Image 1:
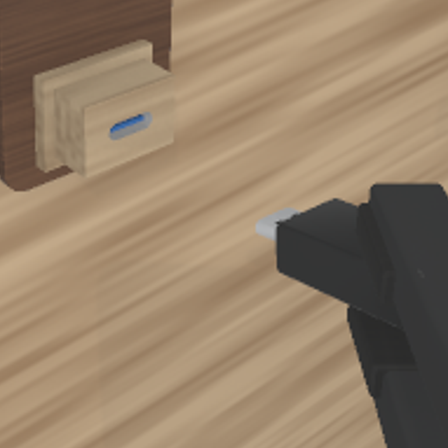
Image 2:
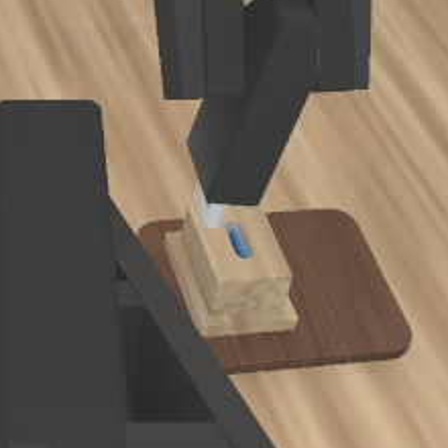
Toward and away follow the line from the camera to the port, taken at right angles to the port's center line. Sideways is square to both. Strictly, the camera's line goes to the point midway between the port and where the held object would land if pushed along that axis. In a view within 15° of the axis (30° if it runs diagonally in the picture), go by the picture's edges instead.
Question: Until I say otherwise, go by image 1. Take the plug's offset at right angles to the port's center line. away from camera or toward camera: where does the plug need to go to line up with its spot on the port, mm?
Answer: toward camera, 18.2 mm
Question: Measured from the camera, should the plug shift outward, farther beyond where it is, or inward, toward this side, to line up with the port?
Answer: Inward
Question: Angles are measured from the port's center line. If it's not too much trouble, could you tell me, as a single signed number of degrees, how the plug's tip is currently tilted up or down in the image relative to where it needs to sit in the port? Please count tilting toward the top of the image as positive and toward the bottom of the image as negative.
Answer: -7°
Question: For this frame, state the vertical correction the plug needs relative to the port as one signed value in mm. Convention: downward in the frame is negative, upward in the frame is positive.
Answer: +0.9 mm
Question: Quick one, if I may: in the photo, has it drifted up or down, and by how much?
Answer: Down, 0.9 mm
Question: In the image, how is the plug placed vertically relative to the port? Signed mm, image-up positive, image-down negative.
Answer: -0.9 mm
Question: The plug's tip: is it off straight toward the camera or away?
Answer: Away, by 5°.
